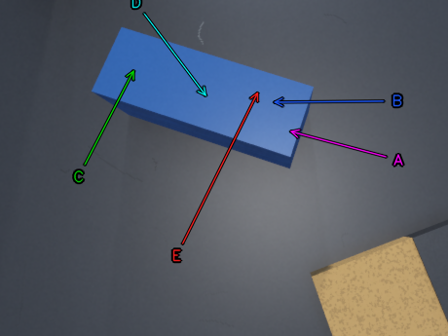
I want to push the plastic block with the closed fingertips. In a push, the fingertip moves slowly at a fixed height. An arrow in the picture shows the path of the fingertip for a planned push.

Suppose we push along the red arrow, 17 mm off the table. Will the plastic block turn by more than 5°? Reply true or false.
true
